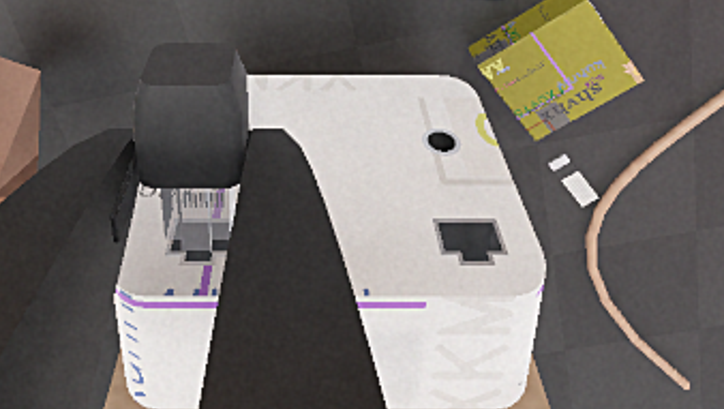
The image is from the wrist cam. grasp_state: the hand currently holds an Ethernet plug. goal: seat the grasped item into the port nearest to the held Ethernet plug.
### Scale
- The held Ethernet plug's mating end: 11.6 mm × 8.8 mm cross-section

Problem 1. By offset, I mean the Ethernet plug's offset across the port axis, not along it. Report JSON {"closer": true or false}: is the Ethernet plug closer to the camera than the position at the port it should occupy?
{"closer": true}
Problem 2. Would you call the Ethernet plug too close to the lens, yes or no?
Yes
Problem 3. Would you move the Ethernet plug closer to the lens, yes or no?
No
